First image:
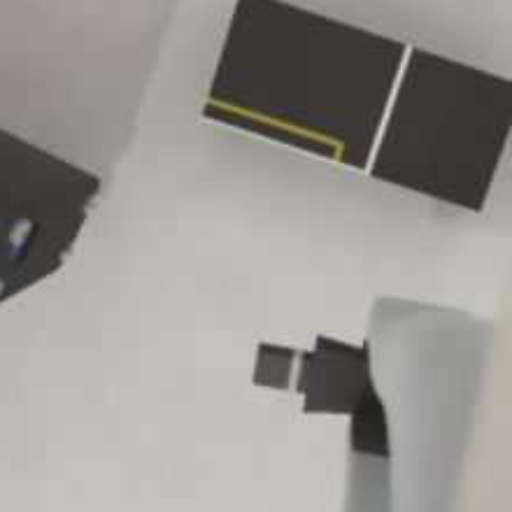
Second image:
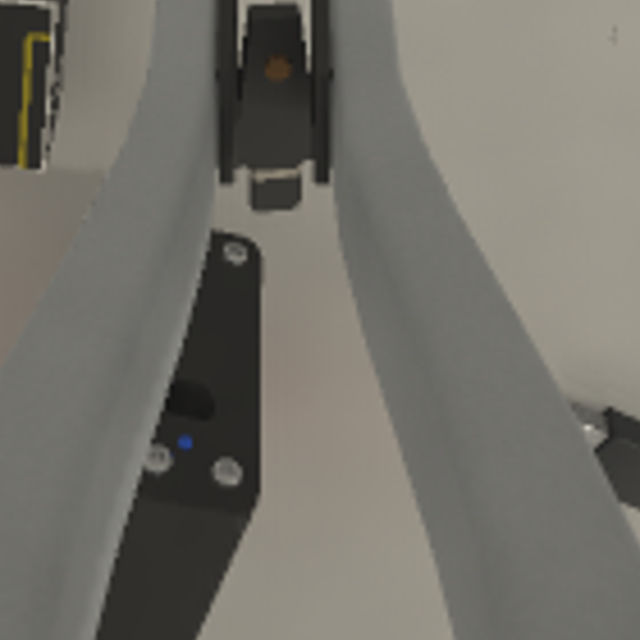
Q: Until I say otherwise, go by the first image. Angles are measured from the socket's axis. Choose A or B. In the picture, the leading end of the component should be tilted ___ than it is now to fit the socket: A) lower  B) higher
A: B
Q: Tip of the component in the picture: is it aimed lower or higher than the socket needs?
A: lower
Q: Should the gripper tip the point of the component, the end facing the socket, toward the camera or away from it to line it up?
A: Toward the camera
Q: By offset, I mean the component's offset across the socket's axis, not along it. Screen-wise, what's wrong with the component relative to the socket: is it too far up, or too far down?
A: It's too far down on the screen.
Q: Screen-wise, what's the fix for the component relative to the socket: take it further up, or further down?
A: Take it further up on the screen.
